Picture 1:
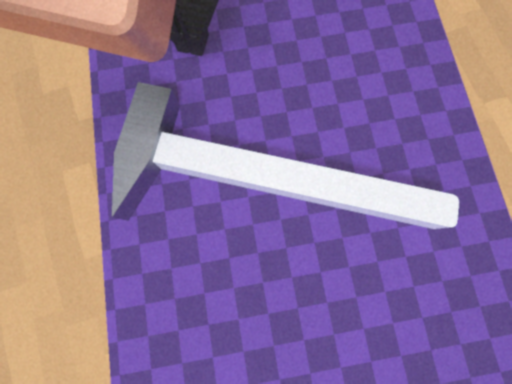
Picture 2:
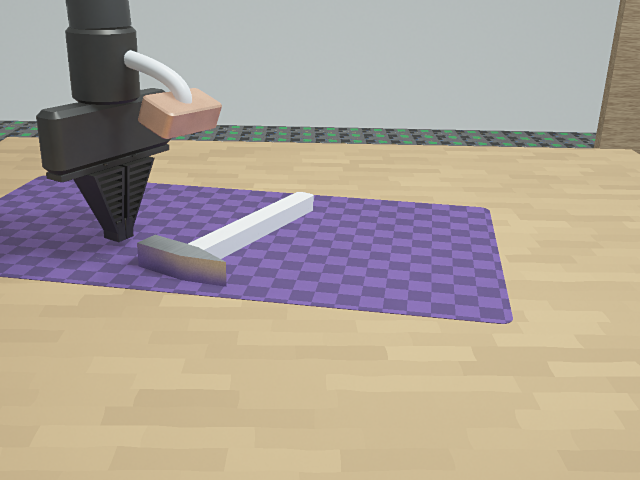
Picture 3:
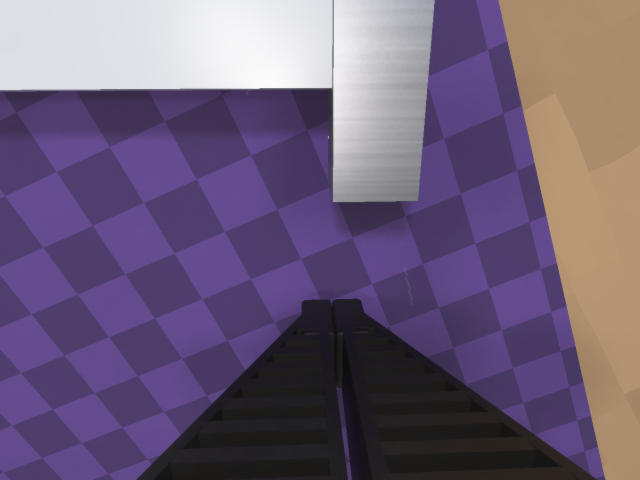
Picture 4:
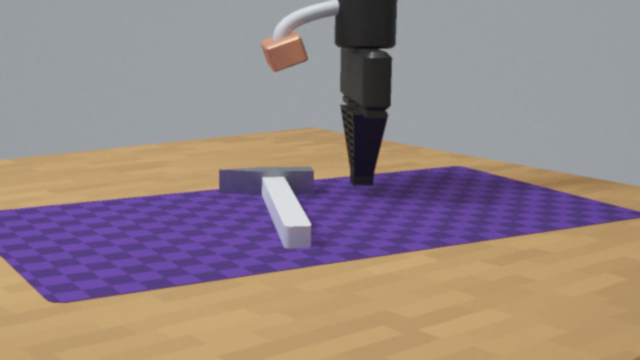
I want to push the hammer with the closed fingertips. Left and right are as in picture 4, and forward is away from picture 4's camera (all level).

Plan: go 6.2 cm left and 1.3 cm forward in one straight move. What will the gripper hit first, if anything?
The hammer
